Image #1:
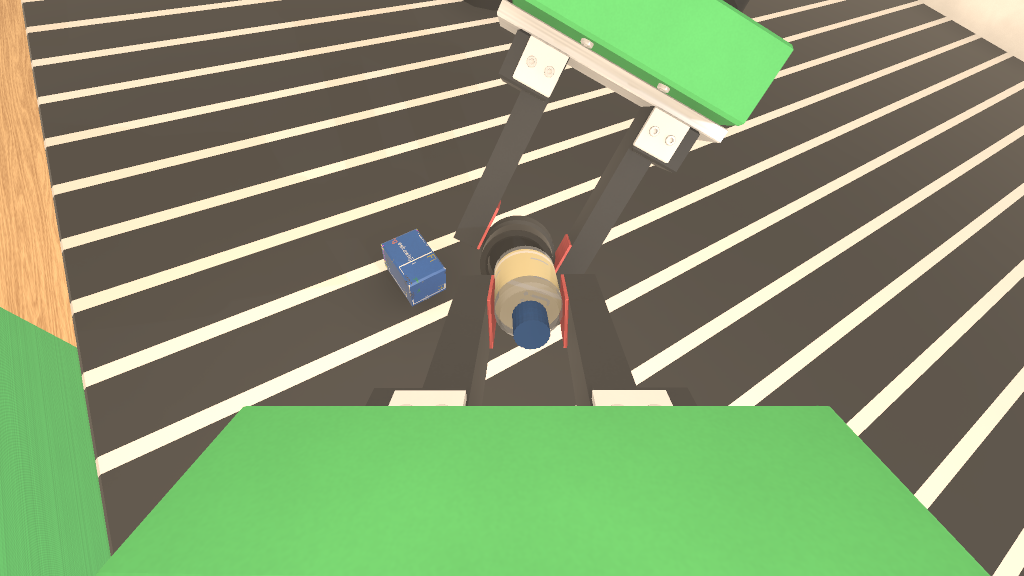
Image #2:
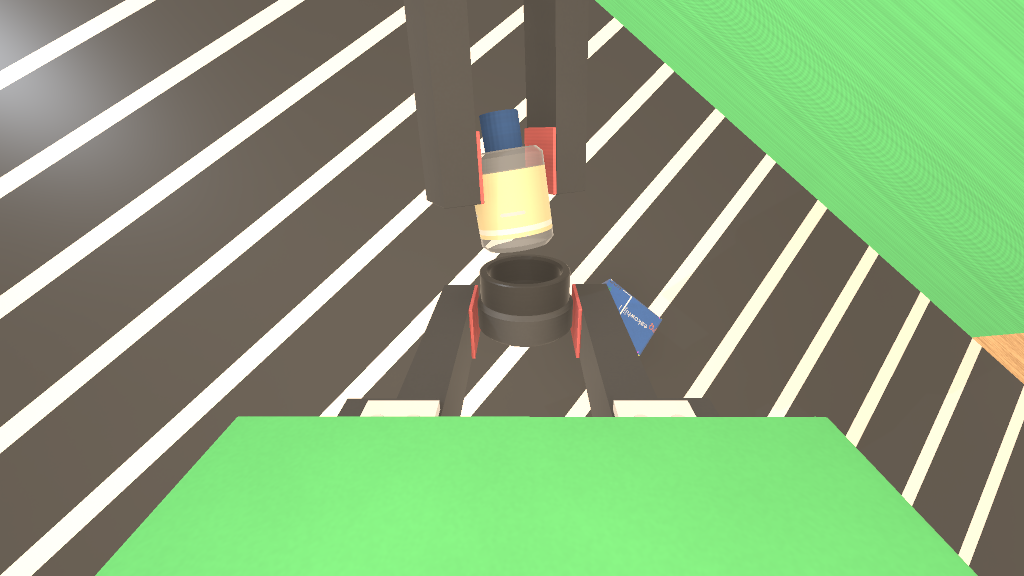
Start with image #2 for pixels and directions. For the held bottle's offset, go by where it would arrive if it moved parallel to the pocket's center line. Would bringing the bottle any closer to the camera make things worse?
Yes

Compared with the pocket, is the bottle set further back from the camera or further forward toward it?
Further forward

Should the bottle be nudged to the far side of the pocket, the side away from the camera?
Yes

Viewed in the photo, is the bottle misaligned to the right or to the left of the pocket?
Left

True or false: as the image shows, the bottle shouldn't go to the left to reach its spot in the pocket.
True

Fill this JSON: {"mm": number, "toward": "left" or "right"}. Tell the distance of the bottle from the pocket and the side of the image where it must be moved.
{"mm": 2.3, "toward": "right"}

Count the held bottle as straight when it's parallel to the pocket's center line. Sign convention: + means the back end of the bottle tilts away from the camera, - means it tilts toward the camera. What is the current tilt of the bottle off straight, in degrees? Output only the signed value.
+7.1

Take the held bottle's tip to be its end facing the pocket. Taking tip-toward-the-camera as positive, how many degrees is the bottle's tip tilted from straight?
7.1 degrees

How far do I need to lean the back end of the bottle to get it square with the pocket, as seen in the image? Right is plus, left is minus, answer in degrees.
7.7°
